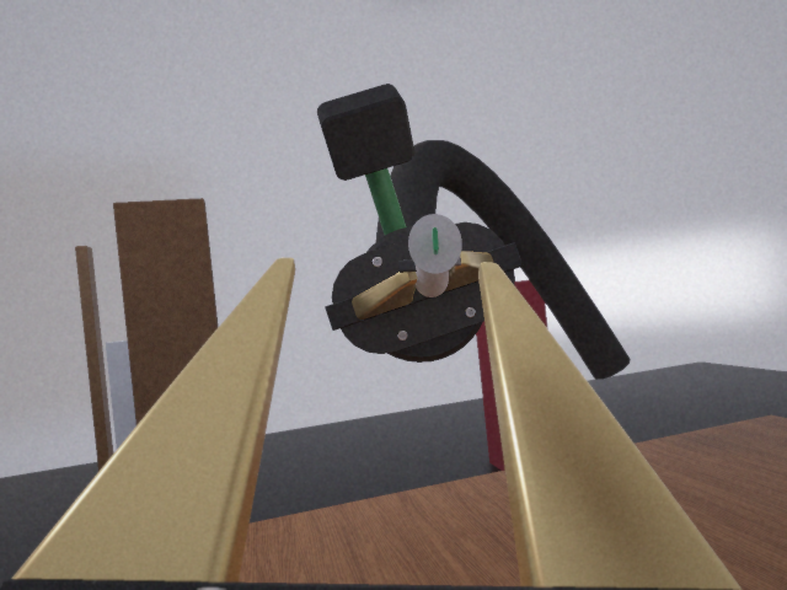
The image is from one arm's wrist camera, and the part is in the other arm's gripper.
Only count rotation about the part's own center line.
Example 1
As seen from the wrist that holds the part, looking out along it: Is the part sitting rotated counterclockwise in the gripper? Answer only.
Yes
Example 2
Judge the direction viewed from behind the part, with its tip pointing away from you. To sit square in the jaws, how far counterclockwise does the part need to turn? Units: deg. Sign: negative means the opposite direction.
-15
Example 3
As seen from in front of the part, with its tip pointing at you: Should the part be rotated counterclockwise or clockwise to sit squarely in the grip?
Counterclockwise
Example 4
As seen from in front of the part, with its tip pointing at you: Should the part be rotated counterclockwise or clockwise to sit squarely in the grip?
Counterclockwise
